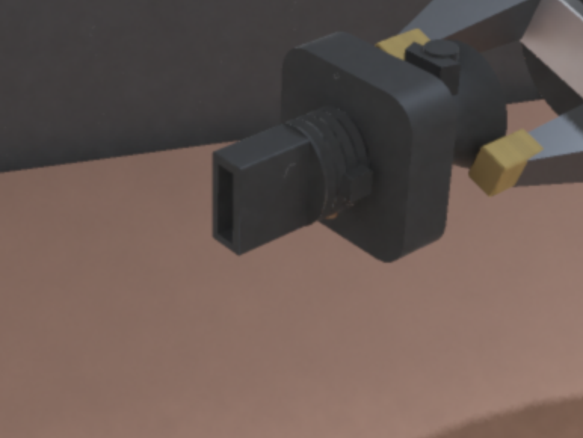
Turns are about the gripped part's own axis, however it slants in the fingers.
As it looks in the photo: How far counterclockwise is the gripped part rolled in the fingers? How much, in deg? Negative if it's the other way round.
20
